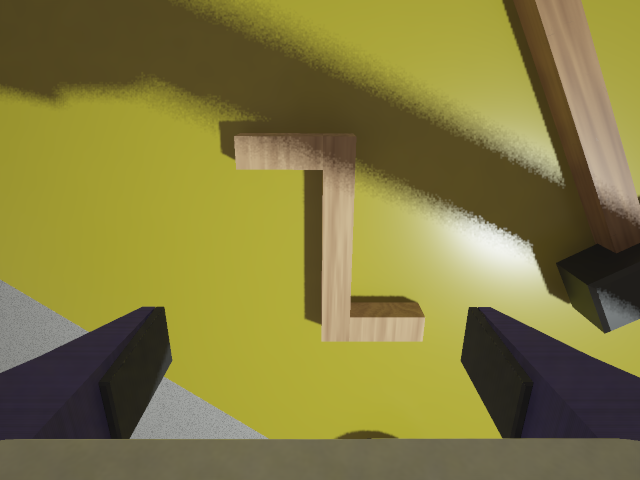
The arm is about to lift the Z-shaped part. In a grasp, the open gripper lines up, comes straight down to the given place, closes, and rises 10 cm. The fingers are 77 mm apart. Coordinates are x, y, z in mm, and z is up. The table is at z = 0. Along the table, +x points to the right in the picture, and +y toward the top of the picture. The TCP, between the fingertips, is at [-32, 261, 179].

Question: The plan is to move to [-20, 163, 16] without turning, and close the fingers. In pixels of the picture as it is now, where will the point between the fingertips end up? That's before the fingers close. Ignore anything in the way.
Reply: [334, 322]

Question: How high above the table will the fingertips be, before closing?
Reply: 16 mm

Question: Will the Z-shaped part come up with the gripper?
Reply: No.
